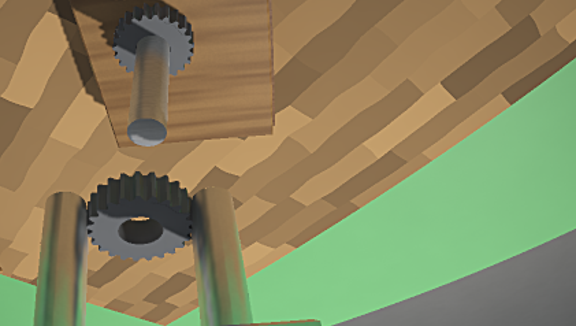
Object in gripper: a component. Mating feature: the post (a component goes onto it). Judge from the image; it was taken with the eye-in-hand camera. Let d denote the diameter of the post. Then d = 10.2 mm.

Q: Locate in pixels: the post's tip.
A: (146, 132)
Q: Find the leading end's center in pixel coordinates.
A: (139, 206)
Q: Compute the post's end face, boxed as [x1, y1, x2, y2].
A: [126, 118, 166, 146]
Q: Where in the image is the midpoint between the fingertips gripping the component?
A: (139, 210)
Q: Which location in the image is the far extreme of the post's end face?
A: (145, 146)
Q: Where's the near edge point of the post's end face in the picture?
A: (147, 118)
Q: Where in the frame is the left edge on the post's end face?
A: (126, 131)
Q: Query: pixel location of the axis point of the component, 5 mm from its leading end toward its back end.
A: (140, 223)
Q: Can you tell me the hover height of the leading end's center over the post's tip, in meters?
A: 0.020 m
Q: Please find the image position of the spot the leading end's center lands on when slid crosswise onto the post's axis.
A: (142, 193)
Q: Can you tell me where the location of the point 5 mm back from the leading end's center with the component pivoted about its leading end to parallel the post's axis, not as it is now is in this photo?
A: (138, 224)
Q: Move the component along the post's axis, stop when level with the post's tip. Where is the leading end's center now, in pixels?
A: (144, 146)
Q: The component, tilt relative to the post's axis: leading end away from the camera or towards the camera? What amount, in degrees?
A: away, 3°
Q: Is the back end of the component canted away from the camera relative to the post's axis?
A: no
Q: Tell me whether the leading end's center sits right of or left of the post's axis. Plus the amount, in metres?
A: 0.000 m
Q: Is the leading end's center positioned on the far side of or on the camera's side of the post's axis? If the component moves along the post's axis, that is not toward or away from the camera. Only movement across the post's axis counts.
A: far side
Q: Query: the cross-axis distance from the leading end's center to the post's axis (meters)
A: 0.005 m
